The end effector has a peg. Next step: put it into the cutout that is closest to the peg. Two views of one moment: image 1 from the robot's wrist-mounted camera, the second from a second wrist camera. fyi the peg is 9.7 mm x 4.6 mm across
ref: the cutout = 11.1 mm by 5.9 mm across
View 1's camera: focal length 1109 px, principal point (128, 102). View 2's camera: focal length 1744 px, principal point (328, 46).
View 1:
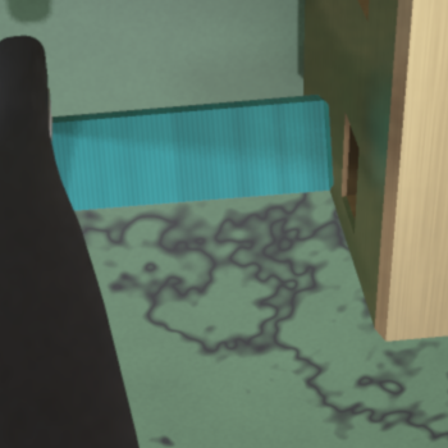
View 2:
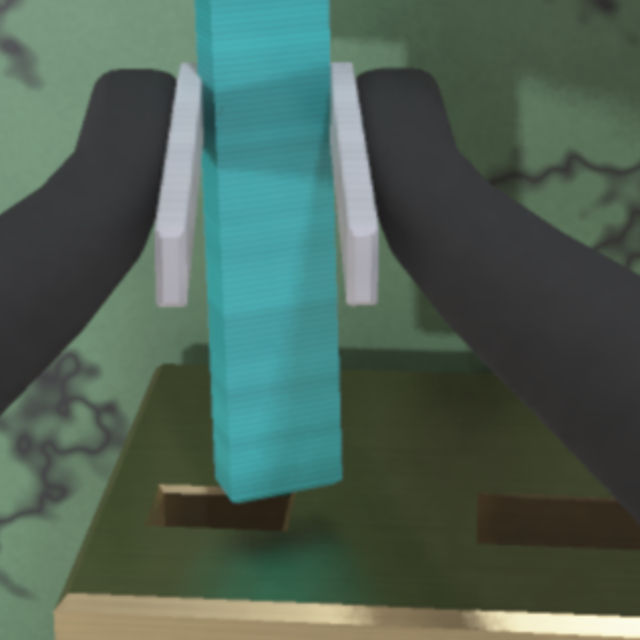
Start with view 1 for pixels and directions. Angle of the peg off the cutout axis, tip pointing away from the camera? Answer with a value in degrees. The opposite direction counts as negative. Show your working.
If it were straight, the peg would be seen about 80° from end-on
It's seen about 83° from end-on
Its tail end leans 83 - 80 = 3° away from the camera, so its tip points toward the camera
Final answer: -3

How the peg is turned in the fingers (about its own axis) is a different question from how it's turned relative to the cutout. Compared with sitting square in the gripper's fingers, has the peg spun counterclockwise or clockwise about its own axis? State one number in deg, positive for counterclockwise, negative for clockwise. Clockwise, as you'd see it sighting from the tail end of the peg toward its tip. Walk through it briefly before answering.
Across its tip, its midline runs from (326, 102) to (331, 180)
Square in the fingers, that would run from (328, 106) to (329, 175)
So it's rolled about 19° counterclockwise
Final answer: 19

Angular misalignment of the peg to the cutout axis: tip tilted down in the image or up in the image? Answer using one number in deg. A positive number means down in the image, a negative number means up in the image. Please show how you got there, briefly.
Tip at (328, 141)
20 mm back along its center line: (144, 156)
If it were straight, that would be at (144, 157)
The difference has a component of 1.6 px up in the image
At about 9.24 px/mm, that's 1.6 / 9.24 = 0.2 mm
Its tail end leans asin(0.2 / 20) = 1° that way, so its tip points down in the image
Final answer: 1

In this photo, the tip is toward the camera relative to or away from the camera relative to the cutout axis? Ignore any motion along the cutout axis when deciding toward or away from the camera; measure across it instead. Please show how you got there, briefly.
View 1: tip at (328, 141), cutout at (349, 173)
View 2: tip at (278, 484), cutout at (221, 507)
Let g be the gap along the axis, d the offset away from view 1's camera, and s the offset downward in view 1
s ≈ -3.7 mm
In view 1 it looks 1.9 mm out along the axis: 0.98 g + 0.19 d = 1.9
In view 2 it looks 4.9 mm across the axis (right is positive): -0.48 d - 0.88 s = 4.9
Solving: g = 2.6 mm, d = -3.4 mm
Final answer: toward

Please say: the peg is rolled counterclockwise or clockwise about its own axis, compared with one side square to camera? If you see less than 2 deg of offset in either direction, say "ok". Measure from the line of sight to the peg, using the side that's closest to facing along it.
clockwise

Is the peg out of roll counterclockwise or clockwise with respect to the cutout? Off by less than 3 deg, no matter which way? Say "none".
counterclockwise

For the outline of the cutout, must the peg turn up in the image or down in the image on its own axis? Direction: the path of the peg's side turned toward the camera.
down

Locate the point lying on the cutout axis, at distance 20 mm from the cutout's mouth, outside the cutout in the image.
(170, 189)

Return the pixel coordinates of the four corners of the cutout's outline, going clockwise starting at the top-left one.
(345, 117), (358, 149), (353, 229), (342, 196)

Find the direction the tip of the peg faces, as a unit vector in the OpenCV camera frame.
[1.00, -0.08, -0.05]

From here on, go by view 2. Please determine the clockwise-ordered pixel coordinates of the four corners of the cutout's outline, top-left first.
(163, 487), (289, 492), (282, 528), (150, 523)

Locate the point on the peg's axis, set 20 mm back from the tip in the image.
(270, 259)

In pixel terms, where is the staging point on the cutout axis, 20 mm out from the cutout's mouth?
(215, 288)

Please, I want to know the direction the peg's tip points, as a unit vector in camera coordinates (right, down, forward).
[0.03, 0.98, 0.21]

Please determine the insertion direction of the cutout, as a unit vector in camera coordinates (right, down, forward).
[0.01, 0.97, 0.26]

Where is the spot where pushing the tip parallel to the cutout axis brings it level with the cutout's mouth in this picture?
(279, 512)

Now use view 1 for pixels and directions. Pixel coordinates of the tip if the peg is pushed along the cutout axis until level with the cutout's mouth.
(352, 139)
